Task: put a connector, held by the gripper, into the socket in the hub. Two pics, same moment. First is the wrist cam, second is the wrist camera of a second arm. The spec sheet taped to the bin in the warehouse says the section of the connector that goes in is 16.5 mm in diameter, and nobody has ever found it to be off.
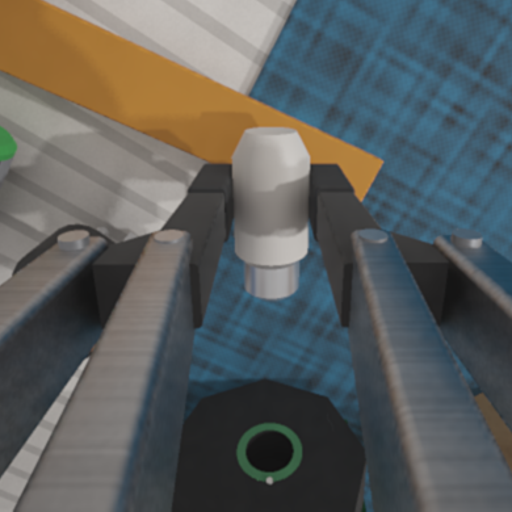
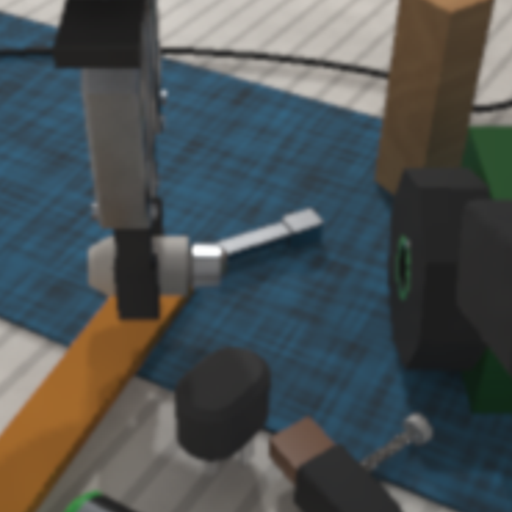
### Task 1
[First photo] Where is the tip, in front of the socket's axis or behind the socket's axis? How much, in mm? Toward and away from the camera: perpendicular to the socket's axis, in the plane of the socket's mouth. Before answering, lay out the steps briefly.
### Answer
The first photo: tip at (271, 291), socket at (269, 450)
The second photo: tip at (226, 266), socket at (403, 267)
Let g be the gap along the axis, d the offset away from the first photo's camera, and s the offset to the right in the first photo
s ≈ 0.9 mm
In the first photo it looks 41.1 mm out along the axis: 0.65 g + 0.76 d = 41.1
In the second photo it looks 61.4 mm out along the axis: 0.98 g + 0.12 d + 0.14 s = 61.4
Solving: g = 62.4 mm, d = 0.7 mm
So: Behind, 0.7 mm
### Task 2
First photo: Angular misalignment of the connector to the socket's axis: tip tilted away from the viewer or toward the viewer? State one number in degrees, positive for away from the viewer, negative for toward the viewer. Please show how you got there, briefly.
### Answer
Tip at (271, 291)
30 mm back along its center line: (271, 196)
If it were straight, that would be at (271, 196)
The difference has a component of 0.0 px toward the viewer
At about 1.1 px/mm, that's 0.0 / 1.1 = 0.0 mm
Its rear end leans asin(0.0 / 30) = 0° that way
So: 0
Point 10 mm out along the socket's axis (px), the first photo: (269, 427)
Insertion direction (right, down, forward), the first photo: [0.00, 0.95, 0.31]
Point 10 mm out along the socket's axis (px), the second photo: (374, 267)
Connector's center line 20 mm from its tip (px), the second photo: (170, 266)
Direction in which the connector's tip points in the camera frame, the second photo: [1.00, 0.00, -0.01]
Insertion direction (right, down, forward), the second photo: [1.00, 0.00, -0.01]
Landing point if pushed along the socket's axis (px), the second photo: (402, 267)
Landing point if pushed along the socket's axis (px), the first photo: (272, 448)
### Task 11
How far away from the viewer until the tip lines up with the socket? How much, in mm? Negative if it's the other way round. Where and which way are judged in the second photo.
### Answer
-1.0
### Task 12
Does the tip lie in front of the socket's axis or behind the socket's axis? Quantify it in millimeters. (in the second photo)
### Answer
Behind, 1.0 mm
